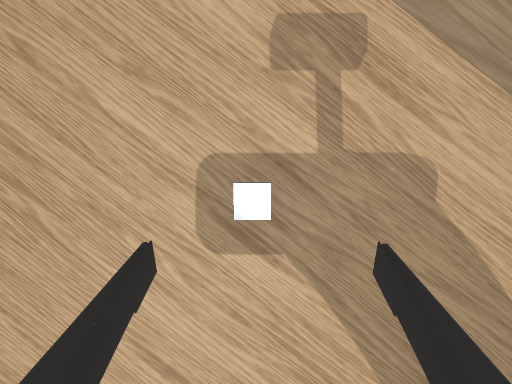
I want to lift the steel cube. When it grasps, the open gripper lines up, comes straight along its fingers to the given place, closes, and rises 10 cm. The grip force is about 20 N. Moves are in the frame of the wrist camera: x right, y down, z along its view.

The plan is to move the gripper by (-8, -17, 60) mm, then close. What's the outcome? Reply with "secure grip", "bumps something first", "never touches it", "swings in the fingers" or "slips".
never touches it

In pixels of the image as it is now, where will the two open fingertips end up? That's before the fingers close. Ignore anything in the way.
(173, 210) and (327, 211)

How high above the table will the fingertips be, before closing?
33 mm

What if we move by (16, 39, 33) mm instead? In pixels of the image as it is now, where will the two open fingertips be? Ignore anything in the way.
(202, 313) and (380, 315)

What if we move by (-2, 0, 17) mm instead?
(161, 249) and (358, 250)
